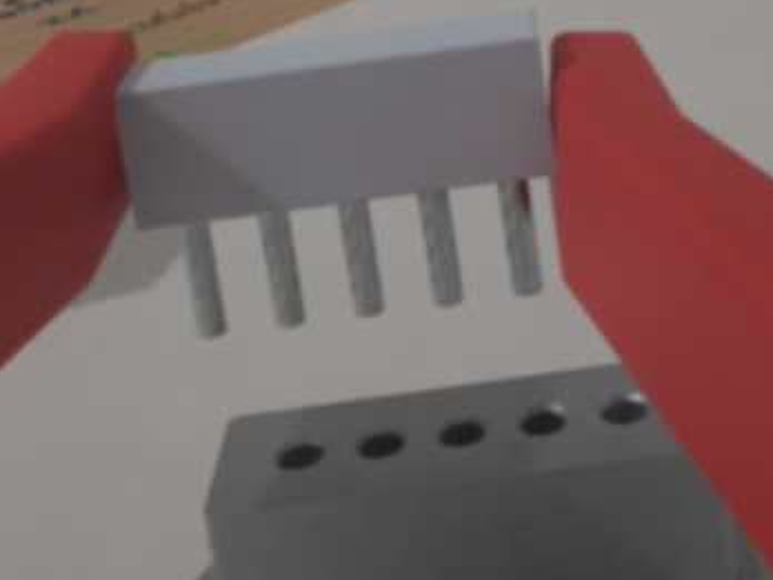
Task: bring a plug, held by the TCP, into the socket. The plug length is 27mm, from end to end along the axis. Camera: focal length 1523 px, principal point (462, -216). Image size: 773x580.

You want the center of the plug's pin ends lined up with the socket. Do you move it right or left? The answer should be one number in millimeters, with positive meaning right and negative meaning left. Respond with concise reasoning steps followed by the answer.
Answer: Lower end at (370, 310), socket at (461, 430)
Gap along the axis ≈ 10.9 mm
Pushed straight in, it lands at (386, 409)
Its miss has a component of 70.6 px left
Scale that way ≈ 10.1 px/mm
Offset = 70.6 / 10.1 = 7.0 mm
So: +7.0

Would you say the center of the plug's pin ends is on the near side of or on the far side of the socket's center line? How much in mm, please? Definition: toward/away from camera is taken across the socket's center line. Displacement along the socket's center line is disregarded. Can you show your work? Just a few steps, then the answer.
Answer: Lower end at (370, 310), socket at (461, 430)
Gap along the axis ≈ 10.9 mm
Pushed straight in, it lands at (386, 409)
Its miss has a component of 35.8 px to the far side
Scale that way ≈ 5.49 px/mm
Offset = 35.8 / 5.49 = 6.5 mm
So: 6.5 mm to the far side
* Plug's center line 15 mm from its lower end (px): (347, 169)
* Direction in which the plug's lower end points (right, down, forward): [0.14, 0.98, 0.14]
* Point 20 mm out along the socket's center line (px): (430, 239)
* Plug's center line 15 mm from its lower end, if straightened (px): (346, 169)
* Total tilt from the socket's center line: 0°
